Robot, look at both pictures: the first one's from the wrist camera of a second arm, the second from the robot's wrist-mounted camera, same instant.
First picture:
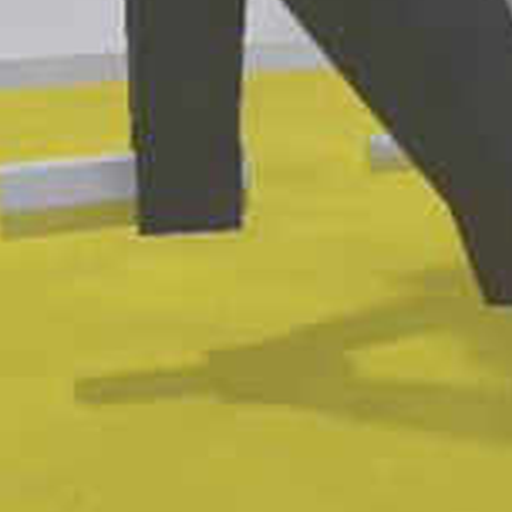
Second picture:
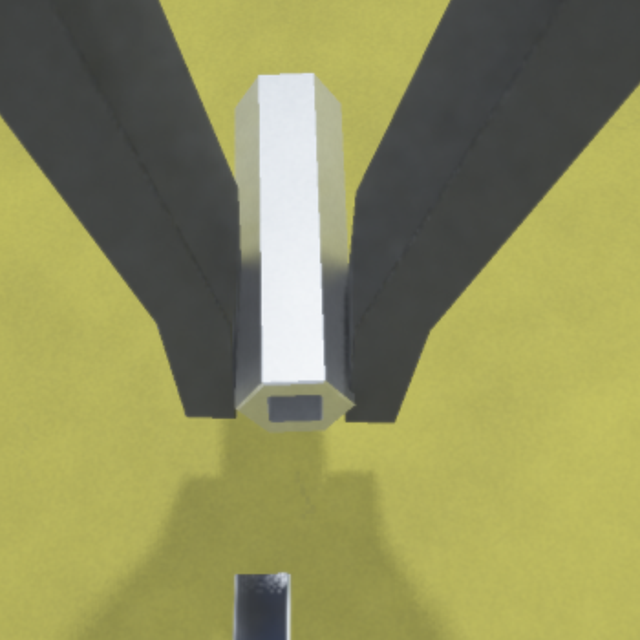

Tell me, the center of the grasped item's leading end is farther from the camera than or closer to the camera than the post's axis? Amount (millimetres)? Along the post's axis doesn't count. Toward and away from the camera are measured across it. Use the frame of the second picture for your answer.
3.2 mm farther
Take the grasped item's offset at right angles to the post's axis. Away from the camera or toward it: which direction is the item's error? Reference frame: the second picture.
Away from the camera.
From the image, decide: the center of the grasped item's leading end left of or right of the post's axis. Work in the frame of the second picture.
right
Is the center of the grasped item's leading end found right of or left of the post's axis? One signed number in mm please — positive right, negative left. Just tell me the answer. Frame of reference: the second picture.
3.4
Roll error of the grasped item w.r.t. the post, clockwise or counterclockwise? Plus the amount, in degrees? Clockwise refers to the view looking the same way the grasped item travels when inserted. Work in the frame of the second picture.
2 deg counterclockwise
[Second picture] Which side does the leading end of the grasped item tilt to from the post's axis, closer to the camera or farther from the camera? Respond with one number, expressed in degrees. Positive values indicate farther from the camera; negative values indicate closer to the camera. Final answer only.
-1
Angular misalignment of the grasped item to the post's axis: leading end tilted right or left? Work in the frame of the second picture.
right
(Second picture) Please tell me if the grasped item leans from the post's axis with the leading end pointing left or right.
right
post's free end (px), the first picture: [367, 154]
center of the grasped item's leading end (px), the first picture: [243, 176]
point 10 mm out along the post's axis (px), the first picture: [317, 157]
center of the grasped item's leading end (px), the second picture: [295, 408]
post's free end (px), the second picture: [264, 583]
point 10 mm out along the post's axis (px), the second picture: [265, 502]
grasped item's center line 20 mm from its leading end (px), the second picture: [291, 273]
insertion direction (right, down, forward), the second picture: [-0.01, 0.90, -0.43]
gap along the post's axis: 24.0 mm
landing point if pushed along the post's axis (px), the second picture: [294, 593]
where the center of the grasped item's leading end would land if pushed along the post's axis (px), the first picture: [363, 168]
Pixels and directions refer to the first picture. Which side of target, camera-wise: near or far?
Far.
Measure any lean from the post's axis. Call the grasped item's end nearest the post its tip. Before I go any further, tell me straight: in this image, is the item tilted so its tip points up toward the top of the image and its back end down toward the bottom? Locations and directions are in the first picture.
Yes
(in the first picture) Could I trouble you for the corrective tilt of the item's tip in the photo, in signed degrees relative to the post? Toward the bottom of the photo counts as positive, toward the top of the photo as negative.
+2°
